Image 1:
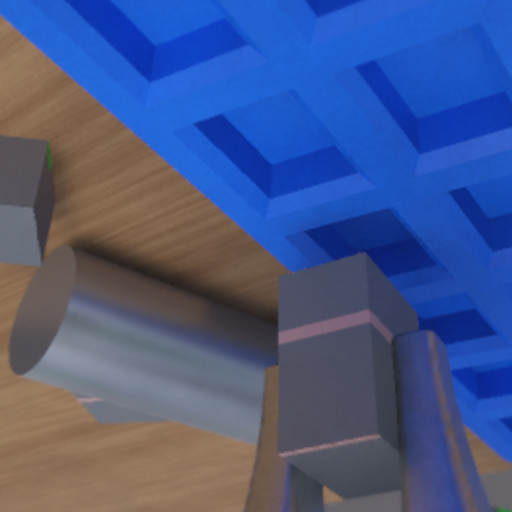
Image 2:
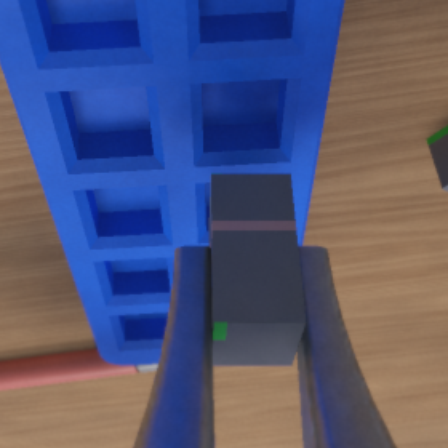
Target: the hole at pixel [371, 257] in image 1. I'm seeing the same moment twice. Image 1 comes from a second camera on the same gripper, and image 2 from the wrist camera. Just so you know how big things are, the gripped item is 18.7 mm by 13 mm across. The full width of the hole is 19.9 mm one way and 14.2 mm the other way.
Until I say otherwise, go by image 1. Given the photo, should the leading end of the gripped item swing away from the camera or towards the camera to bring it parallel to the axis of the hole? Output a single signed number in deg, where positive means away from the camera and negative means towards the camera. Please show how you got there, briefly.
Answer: Leading end at (350, 294)
20 mm back along its center line: (357, 433)
If it were straight, that would be at (352, 435)
The difference has a component of 2.3 px towards the camera
At about 2.67 px/mm, that's 2.3 / 2.67 = 0.9 mm
Its rear end leans asin(0.9 / 20) = 3° that way, so its leading end points away from the camera
Answer: -3

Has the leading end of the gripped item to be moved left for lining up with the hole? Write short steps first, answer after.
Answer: Leading end at (350, 294), hole at (371, 257)
Gap along the axis ≈ 10.2 mm
Pushed straight in, it lands at (348, 232)
Its miss has a component of 22.2 px left
Scale that way ≈ 6.59 px/mm
Offset = 22.2 / 6.59 = 3.4 mm
Answer: No

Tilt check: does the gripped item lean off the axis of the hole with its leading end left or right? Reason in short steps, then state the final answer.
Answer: Leading end at (350, 294)
20 mm back along its center line: (357, 433)
If it were straight, that would be at (352, 435)
The difference has a component of 5.1 px right
At about 7.84 px/mm, that's 5.1 / 7.84 = 0.7 mm
Its rear end leans asin(0.7 / 20) = 2° that way, so its leading end points left
Answer: Left

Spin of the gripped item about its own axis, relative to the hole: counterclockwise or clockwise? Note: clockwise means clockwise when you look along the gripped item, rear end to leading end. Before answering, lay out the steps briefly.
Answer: Across its leading end, its midline runs from (309, 305) to (392, 283)
Matched to the hole, that would run from (309, 306) to (391, 283)
So it's rolled about 2° clockwise
Answer: Clockwise

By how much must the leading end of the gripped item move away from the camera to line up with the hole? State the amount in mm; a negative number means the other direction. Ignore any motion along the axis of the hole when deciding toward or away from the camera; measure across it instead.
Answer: 7.6
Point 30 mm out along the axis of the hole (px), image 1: (379, 453)
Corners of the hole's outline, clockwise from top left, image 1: (300, 239), (386, 216), (438, 275), (358, 294)
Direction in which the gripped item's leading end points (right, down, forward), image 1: [0.00, -0.77, 0.64]
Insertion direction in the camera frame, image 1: [0.03, -0.80, 0.60]
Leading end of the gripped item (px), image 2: (247, 202)
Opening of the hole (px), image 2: (244, 125)
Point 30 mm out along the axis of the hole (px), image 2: (263, 289)
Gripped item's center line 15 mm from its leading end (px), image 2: (252, 285)
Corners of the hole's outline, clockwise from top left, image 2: (201, 91), (289, 86), (281, 156), (204, 161)
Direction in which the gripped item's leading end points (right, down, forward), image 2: [0.00, -0.77, 0.64]
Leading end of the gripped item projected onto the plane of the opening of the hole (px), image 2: (241, 153)
